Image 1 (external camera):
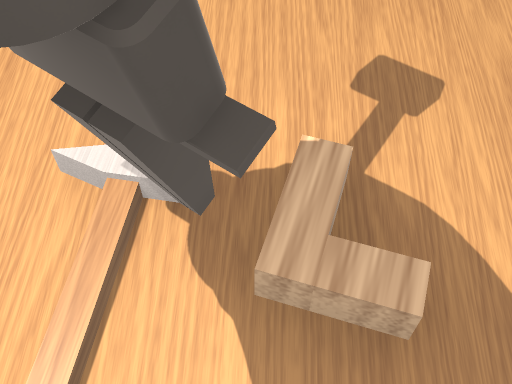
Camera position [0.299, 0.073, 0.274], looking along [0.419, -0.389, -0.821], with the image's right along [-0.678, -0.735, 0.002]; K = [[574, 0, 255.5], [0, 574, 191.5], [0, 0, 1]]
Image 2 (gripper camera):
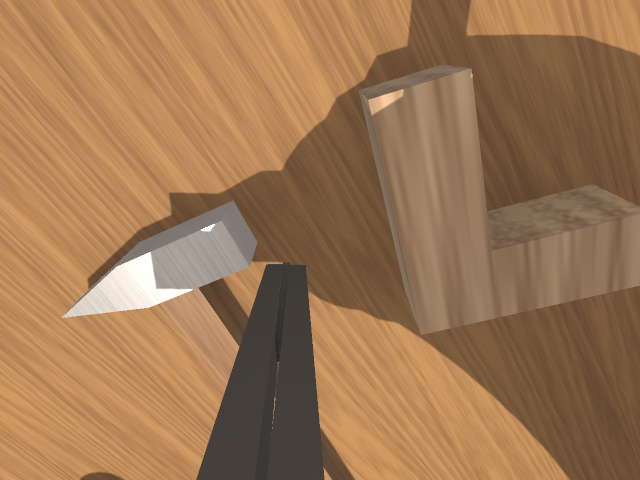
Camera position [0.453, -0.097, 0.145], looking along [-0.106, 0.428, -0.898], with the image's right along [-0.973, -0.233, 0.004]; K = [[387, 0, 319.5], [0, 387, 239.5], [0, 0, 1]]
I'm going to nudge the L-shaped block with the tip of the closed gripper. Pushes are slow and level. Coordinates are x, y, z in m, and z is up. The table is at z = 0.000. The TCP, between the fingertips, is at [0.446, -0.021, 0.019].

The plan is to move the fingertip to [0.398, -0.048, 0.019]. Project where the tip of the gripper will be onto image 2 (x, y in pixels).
[433, 237]

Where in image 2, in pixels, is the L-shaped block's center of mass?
[474, 222]

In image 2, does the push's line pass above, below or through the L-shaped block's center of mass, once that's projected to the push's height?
Through it

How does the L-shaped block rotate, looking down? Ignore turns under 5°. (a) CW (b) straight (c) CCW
b
